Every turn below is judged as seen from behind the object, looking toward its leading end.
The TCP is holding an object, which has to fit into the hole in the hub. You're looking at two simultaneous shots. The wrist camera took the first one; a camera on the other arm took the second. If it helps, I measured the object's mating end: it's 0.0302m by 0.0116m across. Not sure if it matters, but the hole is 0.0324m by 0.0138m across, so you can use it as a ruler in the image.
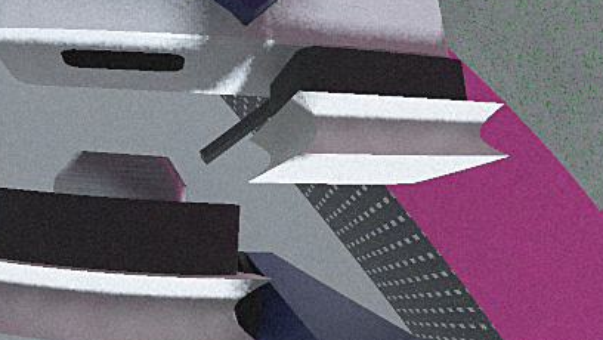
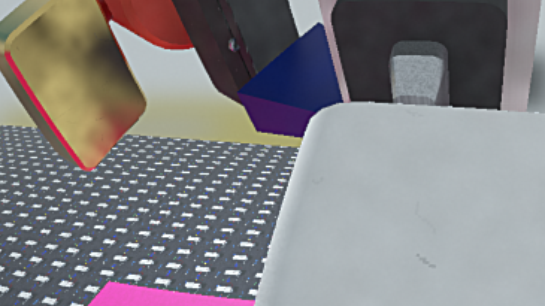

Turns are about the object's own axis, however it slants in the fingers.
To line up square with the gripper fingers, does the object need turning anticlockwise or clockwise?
Clockwise
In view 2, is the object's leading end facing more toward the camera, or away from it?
Toward
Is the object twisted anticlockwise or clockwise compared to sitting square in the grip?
Anticlockwise
